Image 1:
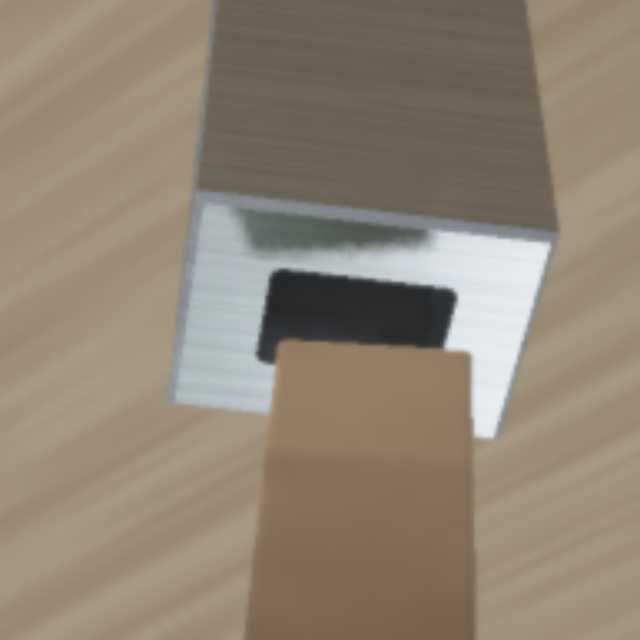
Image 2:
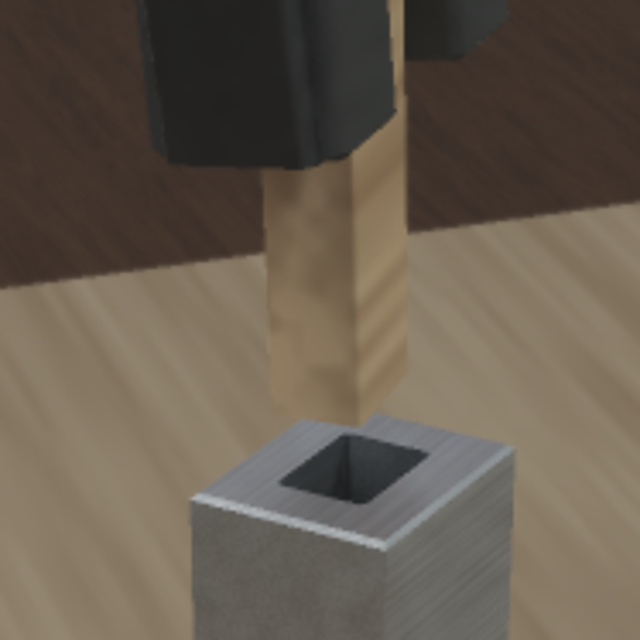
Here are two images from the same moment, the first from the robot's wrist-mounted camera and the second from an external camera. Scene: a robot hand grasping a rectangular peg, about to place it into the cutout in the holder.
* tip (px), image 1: [373, 393]
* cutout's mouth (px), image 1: [355, 326]
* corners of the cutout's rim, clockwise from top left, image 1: [271, 267], [460, 289], [435, 383], [254, 362]
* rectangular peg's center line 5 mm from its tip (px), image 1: [368, 491]
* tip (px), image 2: [340, 391]
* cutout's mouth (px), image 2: [354, 468]
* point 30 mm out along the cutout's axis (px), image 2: [357, 16]
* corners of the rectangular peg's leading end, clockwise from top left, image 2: [321, 355], [410, 369], [360, 428], [269, 413]
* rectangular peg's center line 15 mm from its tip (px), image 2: [334, 173]
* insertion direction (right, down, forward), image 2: [0.04, 0.82, 0.57]
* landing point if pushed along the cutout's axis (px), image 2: [340, 460]
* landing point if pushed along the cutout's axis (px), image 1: [372, 307]

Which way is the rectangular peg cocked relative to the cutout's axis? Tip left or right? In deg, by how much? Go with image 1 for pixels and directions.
right, 3 degrees

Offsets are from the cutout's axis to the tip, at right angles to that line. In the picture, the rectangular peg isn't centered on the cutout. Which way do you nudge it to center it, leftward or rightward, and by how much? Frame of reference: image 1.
Leftward, 0.8 mm

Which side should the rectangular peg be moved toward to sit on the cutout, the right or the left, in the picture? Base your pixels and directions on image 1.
left

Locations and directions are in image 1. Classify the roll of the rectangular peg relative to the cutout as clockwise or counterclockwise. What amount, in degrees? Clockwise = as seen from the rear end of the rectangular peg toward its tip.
counterclockwise, 8 degrees

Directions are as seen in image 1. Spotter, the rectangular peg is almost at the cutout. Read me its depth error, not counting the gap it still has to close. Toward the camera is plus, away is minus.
+1.3 mm
